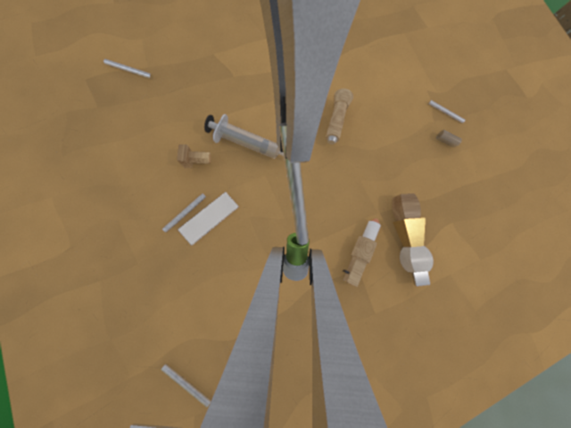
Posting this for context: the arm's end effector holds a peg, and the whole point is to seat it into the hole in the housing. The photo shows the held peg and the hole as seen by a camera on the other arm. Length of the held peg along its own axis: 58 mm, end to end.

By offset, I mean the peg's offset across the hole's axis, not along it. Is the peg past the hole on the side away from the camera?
No
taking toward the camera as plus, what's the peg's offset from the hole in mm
+2.3 mm
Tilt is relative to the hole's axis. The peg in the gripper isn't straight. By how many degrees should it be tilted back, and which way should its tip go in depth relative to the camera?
2°, tip toward the camera
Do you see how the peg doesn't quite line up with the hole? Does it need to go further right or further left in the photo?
It needs to go further left.
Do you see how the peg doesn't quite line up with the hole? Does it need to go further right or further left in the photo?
It needs to go further left.
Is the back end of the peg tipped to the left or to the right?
left
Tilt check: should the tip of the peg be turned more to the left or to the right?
left
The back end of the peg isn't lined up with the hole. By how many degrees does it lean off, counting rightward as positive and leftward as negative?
-10°
